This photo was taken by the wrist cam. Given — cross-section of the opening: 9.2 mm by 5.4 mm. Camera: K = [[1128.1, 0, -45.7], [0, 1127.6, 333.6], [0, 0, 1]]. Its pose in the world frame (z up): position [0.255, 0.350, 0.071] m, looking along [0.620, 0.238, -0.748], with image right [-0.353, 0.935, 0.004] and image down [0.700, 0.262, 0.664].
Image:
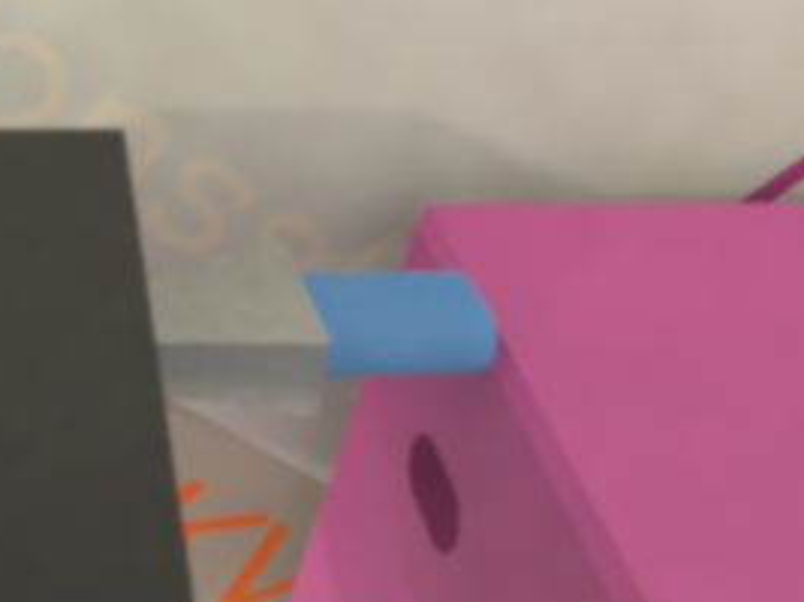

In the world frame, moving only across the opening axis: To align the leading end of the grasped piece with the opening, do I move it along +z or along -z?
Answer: +z

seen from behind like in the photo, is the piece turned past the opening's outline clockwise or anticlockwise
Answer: anticlockwise

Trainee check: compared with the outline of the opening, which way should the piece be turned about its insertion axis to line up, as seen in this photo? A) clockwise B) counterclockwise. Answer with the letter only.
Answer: A

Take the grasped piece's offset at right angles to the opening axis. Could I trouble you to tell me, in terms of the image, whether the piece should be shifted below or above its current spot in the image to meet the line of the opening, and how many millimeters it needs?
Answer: Below, 11.3 mm

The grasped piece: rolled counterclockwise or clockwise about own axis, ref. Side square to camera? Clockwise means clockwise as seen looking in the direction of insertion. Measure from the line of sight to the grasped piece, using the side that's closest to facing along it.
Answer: clockwise

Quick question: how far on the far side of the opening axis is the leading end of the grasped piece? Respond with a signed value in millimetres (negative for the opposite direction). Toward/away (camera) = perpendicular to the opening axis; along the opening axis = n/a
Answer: -7.0

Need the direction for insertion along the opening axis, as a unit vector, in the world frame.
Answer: [-0.35, 0.94, 0.00]

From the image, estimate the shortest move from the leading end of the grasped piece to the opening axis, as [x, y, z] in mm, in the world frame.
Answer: [12.1, 4.6, 3.2]
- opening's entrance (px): (432,492)
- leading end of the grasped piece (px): (470,319)
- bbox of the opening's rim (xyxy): [408, 433, 459, 554]
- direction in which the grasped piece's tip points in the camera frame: [1.00, -0.03, -0.02]
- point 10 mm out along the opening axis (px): (286,492)
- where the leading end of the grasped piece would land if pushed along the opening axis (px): (474,319)
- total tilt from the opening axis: 2 deg
